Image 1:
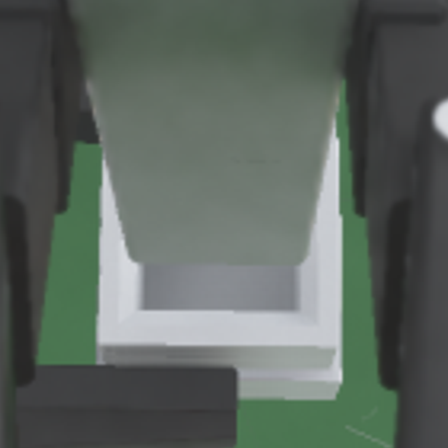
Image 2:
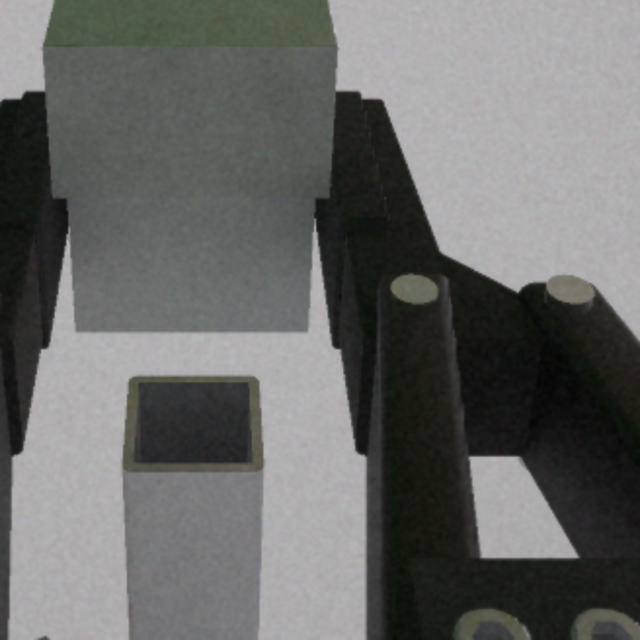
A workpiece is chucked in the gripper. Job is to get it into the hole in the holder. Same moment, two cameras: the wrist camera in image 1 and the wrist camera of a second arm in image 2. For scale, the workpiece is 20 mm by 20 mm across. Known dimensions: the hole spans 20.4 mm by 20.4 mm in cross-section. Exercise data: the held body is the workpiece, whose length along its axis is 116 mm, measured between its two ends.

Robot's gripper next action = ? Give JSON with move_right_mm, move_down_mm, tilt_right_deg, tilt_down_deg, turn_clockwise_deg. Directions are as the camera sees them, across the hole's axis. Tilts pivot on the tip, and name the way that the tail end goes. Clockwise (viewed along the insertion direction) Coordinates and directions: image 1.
{"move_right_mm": 0.0, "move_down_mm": 0.0, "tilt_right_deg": 0, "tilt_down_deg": 0, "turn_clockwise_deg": 0}
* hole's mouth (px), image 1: [219, 225]
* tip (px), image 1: [218, 174]
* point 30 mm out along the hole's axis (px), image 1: [218, 171]
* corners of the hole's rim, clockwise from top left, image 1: [139, 143], [301, 145], [301, 309], [135, 307]
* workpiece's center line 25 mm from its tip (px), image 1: [217, 119]
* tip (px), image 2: [193, 421]
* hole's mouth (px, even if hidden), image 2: [192, 263]
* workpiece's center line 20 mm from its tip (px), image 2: [193, 519]
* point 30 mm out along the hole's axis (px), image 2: [193, 429]
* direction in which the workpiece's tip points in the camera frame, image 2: [0.00, -0.88, -0.48]
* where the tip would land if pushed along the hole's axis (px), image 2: [192, 263]
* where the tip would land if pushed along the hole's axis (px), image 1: [219, 225]
